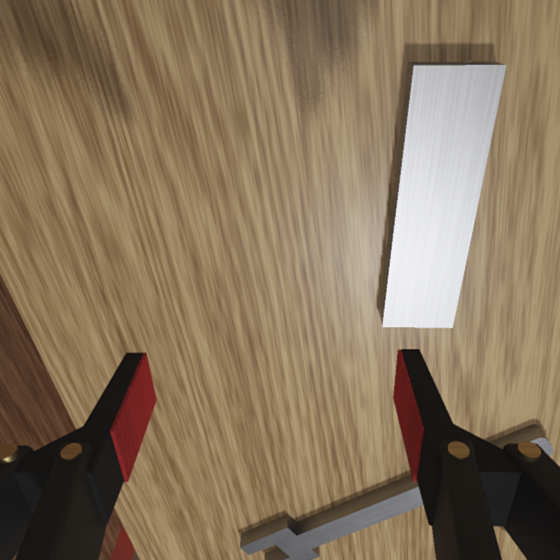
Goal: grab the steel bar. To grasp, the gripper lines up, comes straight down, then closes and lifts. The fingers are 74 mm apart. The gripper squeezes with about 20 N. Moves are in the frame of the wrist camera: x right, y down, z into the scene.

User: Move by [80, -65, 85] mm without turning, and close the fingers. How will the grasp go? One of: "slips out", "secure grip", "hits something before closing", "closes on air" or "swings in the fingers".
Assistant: secure grip

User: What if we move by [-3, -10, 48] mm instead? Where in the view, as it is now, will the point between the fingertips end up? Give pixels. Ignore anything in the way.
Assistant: [267, 327]

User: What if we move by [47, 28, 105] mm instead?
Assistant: [366, 389]

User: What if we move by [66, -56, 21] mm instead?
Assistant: [463, 202]
